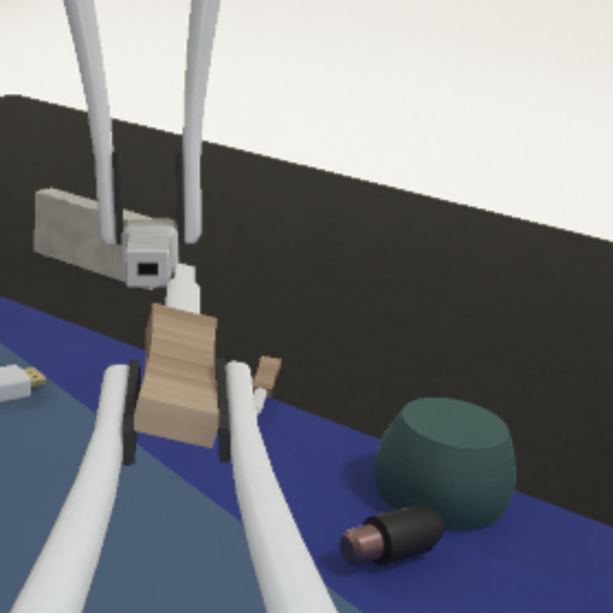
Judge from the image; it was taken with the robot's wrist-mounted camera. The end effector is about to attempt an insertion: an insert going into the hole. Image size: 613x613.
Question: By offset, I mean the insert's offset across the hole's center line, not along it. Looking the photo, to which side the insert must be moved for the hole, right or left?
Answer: Left
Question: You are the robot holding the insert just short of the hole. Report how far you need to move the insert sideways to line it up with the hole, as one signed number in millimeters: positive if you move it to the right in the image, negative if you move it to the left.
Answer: -7.5 mm
